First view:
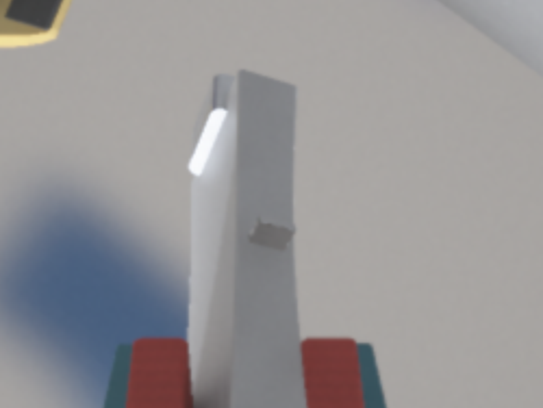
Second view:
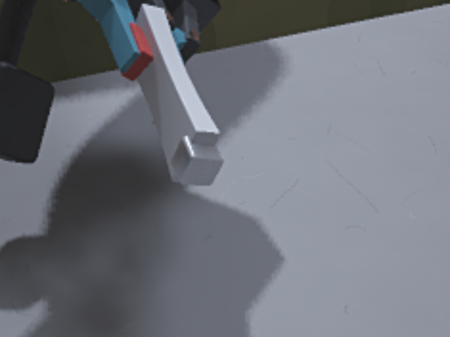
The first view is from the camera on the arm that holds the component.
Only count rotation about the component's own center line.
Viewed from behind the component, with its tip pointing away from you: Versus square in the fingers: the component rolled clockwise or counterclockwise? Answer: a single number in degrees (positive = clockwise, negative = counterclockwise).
20
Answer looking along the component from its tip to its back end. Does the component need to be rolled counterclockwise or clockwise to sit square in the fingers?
Clockwise
